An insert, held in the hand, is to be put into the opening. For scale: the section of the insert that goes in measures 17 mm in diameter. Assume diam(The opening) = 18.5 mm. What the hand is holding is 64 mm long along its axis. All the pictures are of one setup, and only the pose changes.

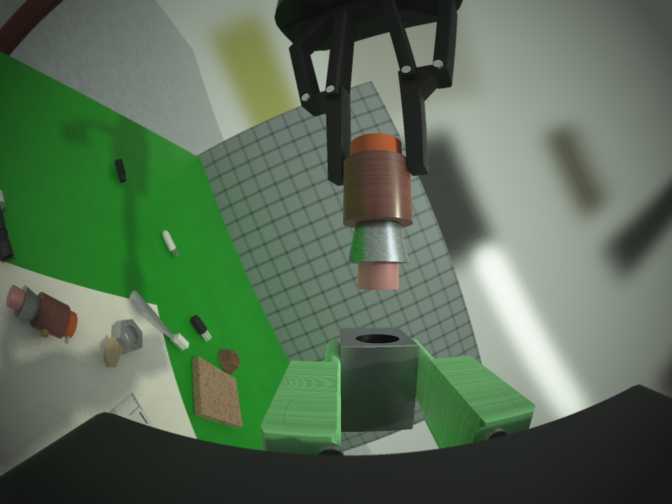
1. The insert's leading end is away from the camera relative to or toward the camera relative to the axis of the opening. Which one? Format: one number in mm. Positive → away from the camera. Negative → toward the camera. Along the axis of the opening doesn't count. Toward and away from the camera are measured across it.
0
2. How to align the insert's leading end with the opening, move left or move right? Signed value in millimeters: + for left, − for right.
0
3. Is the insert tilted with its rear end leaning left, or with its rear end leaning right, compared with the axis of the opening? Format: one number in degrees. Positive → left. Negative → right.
0
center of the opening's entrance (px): (377, 338)
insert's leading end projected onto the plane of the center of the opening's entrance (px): (377, 338)
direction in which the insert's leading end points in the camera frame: [-0.01, 1.00, -0.09]
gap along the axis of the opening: 21 mm

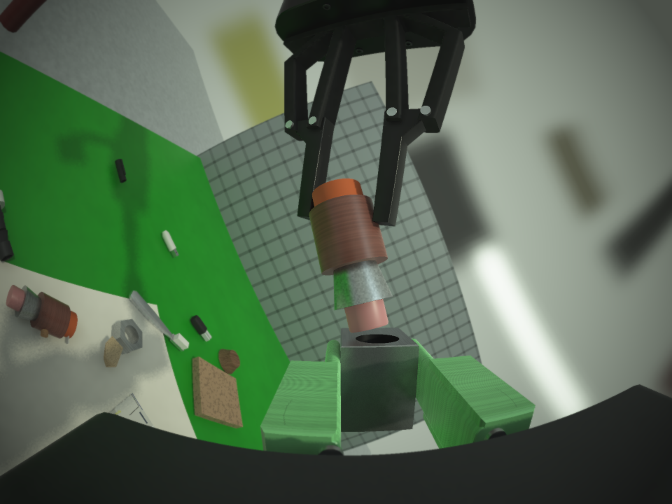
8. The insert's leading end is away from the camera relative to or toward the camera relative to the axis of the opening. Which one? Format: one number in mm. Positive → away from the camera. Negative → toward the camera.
2
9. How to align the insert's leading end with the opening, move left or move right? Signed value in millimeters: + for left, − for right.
-4
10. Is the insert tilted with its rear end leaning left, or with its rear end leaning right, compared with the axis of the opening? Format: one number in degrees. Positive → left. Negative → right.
14
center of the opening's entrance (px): (377, 338)
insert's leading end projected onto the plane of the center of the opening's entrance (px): (369, 337)
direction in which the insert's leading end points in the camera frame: [0.22, 0.95, -0.21]
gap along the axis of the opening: 4 mm

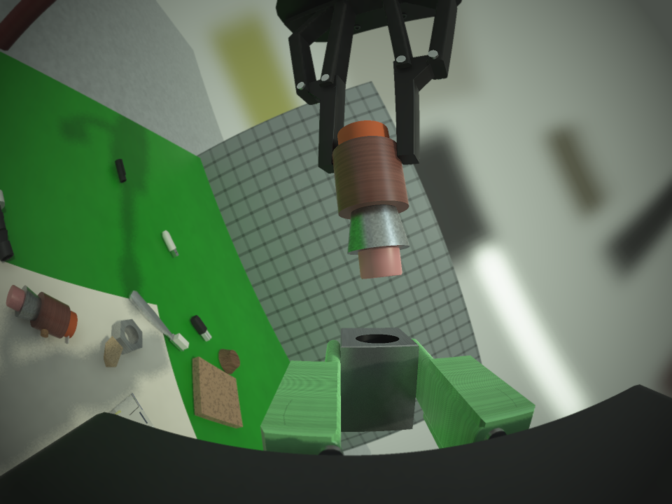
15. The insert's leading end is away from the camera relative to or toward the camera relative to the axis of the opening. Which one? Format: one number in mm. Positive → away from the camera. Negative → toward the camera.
-4
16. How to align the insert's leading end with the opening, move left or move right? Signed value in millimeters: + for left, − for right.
1
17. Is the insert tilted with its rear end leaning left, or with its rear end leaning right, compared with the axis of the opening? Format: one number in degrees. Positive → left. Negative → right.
6
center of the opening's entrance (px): (377, 338)
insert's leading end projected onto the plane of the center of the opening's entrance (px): (380, 340)
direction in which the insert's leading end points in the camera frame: [0.10, 0.99, -0.12]
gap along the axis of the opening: 26 mm

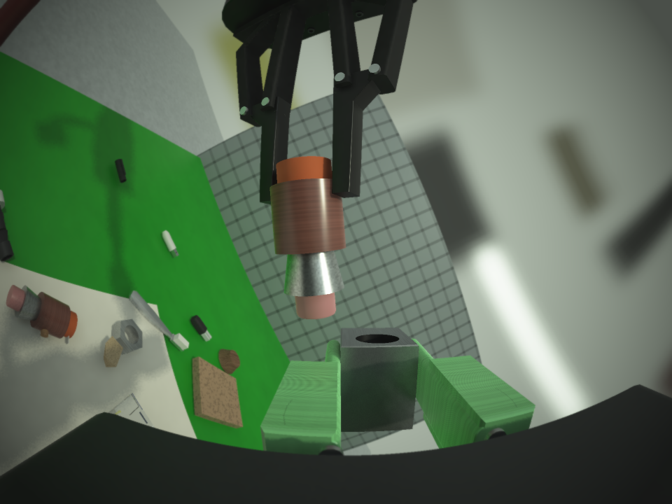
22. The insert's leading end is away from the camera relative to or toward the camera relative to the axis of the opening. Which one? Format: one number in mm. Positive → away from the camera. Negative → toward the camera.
4
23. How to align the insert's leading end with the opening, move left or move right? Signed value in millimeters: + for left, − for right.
-26
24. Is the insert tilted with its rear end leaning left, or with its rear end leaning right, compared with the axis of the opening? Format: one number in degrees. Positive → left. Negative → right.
5
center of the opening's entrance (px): (377, 338)
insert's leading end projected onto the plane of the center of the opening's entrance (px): (316, 336)
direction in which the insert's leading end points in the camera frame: [0.08, 0.99, 0.08]
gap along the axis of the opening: 10 mm

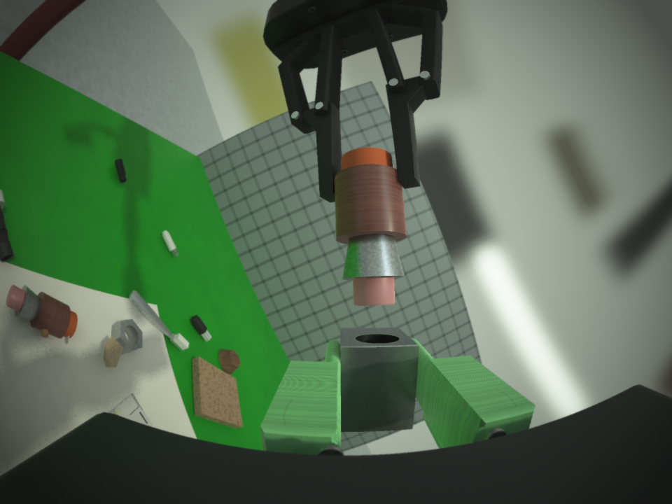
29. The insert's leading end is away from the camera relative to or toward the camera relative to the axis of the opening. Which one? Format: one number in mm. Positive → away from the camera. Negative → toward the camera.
-2
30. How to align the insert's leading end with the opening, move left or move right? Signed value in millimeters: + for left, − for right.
-2
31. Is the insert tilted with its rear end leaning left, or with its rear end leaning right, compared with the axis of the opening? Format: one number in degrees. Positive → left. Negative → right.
3
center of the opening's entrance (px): (377, 338)
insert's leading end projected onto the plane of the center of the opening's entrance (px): (373, 339)
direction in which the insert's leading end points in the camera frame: [0.03, 0.99, -0.15]
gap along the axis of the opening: 15 mm
